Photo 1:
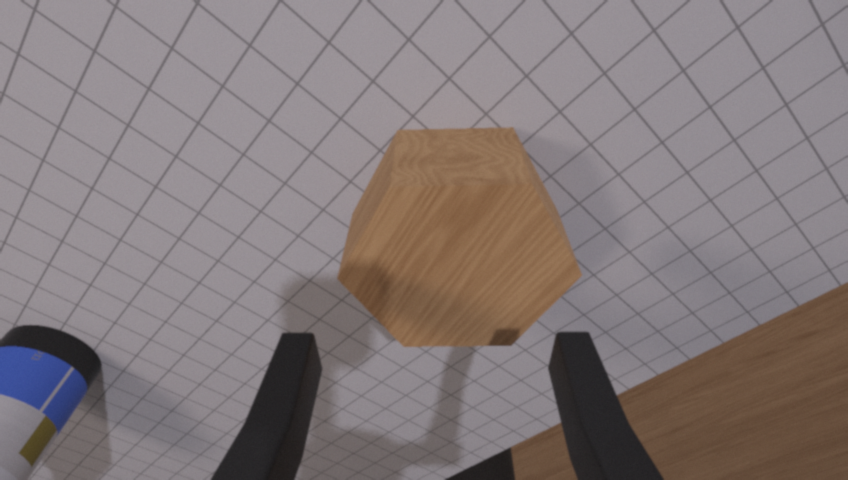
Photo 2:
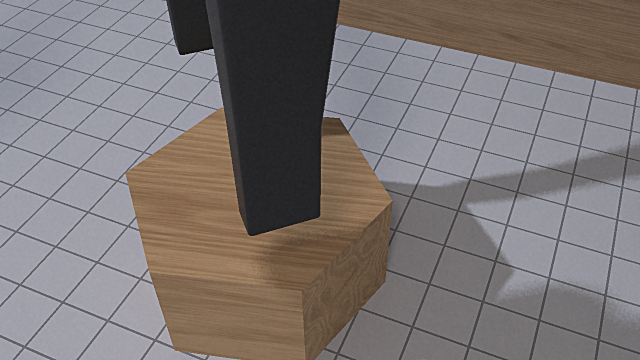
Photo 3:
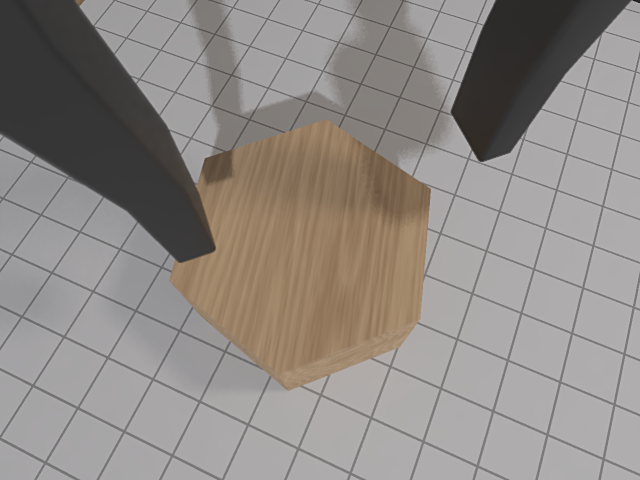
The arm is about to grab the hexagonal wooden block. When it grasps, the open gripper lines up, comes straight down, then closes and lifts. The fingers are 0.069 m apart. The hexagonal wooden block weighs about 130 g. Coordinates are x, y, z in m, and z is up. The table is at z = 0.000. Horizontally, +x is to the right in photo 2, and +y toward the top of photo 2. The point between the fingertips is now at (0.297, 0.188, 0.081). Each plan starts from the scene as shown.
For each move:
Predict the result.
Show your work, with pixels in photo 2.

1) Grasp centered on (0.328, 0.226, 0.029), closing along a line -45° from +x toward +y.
Open fingertips: (281, 117) and (416, 205)
Their height above the table: 0.029 m
Way in: clear.
The fingers overlap it by 0.013 m from their tips.
They meet a corner or a slope.
That's too steep for friction to hold.
Answer: It slips out as the fingers close.

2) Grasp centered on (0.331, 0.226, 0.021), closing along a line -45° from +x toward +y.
Open fingertips: (290, 132) and (422, 220)
Their height above the table: 0.021 m
Way in: clear.
The fingers overlap it by 0.021 m from their tips.
They meet a corner or a slope.
That's too steep for friction to hold.
Answer: It slips out as the fingers close.
